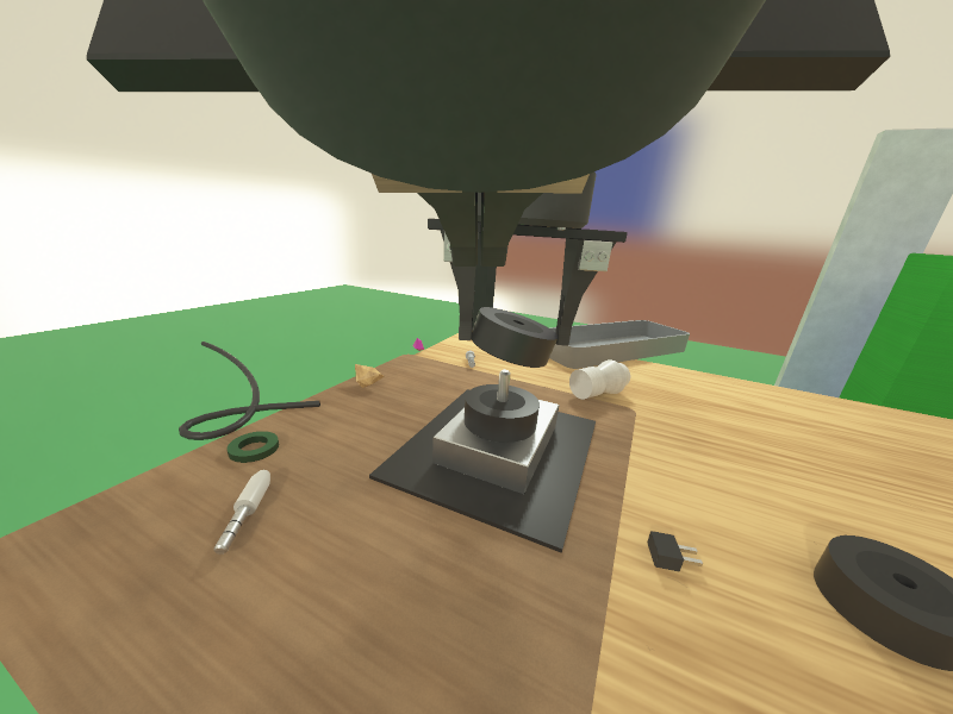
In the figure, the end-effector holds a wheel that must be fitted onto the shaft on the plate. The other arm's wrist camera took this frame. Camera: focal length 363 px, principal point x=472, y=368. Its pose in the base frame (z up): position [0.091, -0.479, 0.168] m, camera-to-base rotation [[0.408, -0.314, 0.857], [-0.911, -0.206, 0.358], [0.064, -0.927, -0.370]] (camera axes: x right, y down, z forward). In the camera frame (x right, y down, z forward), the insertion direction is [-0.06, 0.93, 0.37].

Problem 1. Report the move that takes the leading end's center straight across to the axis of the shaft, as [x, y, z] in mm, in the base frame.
[5.5, 2.4, 0.0]
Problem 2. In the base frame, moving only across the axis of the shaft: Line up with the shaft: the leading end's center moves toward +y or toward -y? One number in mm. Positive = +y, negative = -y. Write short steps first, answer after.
Move to the right ≈ -0.7 mm, along [0.29, -0.96, 0.00]
Move away from the viewer ≈ 5.9 mm, along [0.96, 0.29, 0.00]
y: -0.7 × -0.96 + 5.9 × 0.29 = 2.4 mm
So: +2.4
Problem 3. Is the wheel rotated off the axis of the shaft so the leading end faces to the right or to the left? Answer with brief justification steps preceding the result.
Leading end at x=508, y=349
20 mm back along its center line: x=518, y=322
If it were straight, that would be at x=511, y=321
The difference has a component of 7.2 px to the right
At about 1.5 px/mm, that's 7.2 / 1.5 = 4.8 mm
Its rear end leans asin(4.8 / 20) = 14° that way, so its leading end points to the left
So: left
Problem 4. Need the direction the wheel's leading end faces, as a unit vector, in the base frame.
[-0.10, 0.22, -0.97]
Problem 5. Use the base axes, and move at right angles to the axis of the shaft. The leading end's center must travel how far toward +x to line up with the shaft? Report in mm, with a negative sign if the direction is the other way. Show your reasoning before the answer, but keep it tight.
Move to the right ≈ -0.7 mm, along [0.29, -0.96, 0.00]
Move away from the viewer ≈ 5.9 mm, along [0.96, 0.29, 0.00]
x: -0.7 × 0.29 + 5.9 × 0.96 = 5.5 mm
So: +5.5
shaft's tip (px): x=505, y=370
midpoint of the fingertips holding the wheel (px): x=513, y=341
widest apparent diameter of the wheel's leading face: 81 px
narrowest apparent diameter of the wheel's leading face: 22 px
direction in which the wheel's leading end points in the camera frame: [-0.30, 0.88, 0.36]
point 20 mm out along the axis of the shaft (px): x=508, y=344
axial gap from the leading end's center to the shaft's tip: 18.5 mm
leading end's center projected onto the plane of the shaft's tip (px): x=506, y=374
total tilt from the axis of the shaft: 14°
